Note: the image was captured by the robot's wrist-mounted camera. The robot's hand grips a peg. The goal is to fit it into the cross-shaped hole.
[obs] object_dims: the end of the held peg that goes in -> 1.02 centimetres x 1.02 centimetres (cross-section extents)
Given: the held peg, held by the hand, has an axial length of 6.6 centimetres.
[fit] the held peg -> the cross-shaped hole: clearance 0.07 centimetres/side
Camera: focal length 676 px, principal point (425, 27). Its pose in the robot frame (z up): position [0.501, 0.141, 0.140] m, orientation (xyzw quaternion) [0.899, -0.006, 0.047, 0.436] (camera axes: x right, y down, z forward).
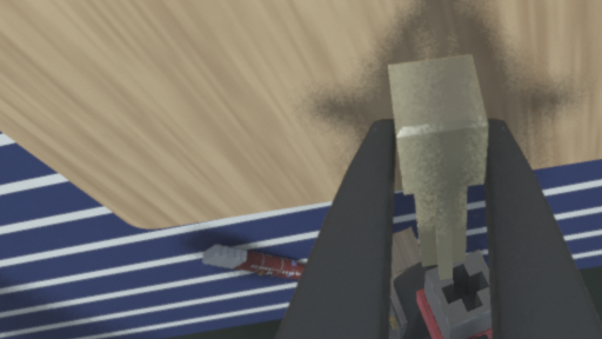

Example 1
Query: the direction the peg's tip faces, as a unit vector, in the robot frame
[0.06, -1.00, 0.06]

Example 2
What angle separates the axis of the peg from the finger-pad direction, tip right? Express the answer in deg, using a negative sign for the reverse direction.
+1

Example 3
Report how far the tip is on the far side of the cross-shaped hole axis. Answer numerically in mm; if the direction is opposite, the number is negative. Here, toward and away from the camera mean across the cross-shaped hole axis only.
-1.6

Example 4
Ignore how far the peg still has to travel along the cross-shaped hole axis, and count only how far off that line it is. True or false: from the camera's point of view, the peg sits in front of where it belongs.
True

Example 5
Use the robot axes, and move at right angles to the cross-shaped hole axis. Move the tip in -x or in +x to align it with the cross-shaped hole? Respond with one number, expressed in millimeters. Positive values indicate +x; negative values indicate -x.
+6.6

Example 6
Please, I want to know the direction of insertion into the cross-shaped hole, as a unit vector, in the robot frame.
[0.00, -1.00, 0.06]

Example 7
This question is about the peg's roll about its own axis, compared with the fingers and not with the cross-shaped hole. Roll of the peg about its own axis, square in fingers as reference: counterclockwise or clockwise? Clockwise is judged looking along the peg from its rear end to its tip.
Counterclockwise

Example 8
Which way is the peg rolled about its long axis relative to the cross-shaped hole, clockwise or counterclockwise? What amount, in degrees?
16° clockwise

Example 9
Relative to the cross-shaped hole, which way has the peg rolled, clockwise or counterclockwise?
Clockwise

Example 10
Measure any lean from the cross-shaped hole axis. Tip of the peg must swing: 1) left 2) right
1

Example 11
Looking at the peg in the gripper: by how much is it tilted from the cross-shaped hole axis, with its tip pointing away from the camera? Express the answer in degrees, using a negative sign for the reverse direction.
+1
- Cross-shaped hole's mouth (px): (465, 287)
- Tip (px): (443, 257)
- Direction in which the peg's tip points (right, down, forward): [0.04, 0.66, 0.75]
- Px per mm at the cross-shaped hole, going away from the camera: 3.9
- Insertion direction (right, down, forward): [-0.02, 0.67, 0.74]
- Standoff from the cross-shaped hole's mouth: 19.3 mm
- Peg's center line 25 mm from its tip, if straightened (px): (448, 206)
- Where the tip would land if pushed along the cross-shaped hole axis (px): (439, 289)
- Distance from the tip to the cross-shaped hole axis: 6.6 mm
